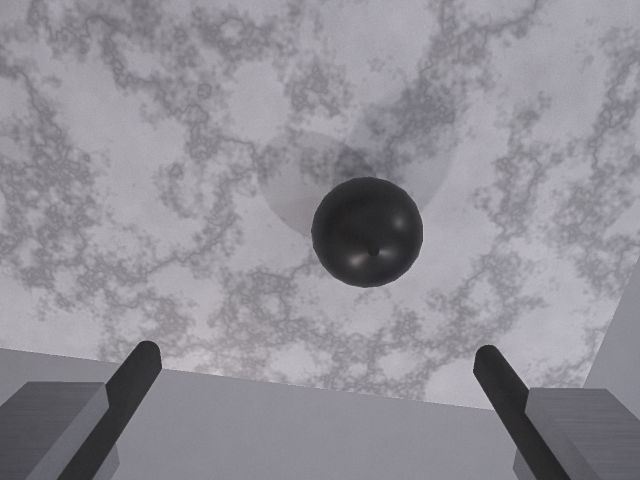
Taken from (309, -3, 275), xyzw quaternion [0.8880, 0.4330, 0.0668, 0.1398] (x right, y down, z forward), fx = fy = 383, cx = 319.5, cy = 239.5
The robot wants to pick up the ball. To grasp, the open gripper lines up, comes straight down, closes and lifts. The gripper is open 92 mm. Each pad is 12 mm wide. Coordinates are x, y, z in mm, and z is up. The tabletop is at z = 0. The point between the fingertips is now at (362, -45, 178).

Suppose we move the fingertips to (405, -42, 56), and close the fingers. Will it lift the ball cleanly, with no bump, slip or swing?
No.

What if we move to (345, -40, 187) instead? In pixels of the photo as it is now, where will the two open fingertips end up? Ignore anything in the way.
(116, 322) and (469, 327)

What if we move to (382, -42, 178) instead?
(216, 396) and (517, 399)

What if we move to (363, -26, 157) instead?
(228, 292) and (499, 295)

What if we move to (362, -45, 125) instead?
(210, 283) and (426, 285)

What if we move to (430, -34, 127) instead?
(328, 378) and (529, 380)

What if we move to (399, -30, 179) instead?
(279, 413) and (577, 417)

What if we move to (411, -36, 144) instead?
(296, 376) and (523, 379)

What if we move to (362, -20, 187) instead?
(216, 327) and (571, 332)
